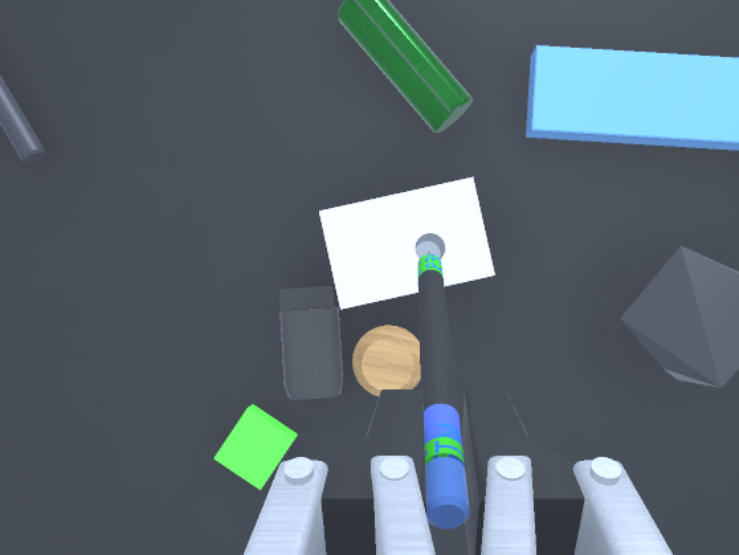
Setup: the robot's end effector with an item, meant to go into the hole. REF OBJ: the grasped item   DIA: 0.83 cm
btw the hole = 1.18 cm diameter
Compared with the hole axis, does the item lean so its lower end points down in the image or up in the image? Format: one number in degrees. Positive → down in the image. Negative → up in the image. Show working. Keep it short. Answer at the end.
Lower end at x=428, y=252
50 mm back along its center line: x=433, y=326
If it were straight, that would be at x=434, y=242
The difference has a component of 84.6 px down in the image
At about 3.63 px/mm, that's 84.6 / 3.63 = 23.3 mm
Its top leans asin(23.3 / 50) = 28° that way, so its lower end points up in the image
Answer: -28
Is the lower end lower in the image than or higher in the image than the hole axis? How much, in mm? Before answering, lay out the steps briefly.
Lower end at x=428, y=252, hole at x=430, y=248
Gap along the axis ≈ 18.3 mm
Pushed straight in, it lands at x=427, y=255
Its miss has a component of 7.2 px down in the image
Scale that way ≈ 2.56 px/mm
Offset = 7.2 / 2.56 = 2.8 mm
Answer: 2.8 mm lower
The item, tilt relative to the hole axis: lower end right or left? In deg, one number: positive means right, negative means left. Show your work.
Lower end at x=428, y=252
50 mm back along its center line: x=433, y=326
If it were straight, that would be at x=434, y=242
The difference has a component of 0.3 px right
At about 3.63 px/mm, that's 0.3 / 3.63 = 0.1 mm
Its top leans asin(0.1 / 50) = 0° that way
Answer: 0
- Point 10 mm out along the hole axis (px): x=431, y=246
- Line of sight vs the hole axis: 4 deg
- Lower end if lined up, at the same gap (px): x=431, y=244
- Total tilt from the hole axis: 28 deg
